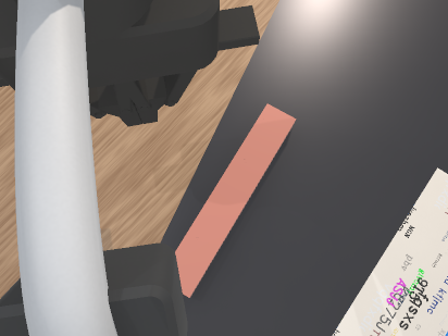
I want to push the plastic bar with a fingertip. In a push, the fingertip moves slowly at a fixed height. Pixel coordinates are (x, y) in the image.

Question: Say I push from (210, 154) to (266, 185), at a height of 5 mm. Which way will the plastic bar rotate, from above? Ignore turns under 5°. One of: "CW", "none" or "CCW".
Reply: CW
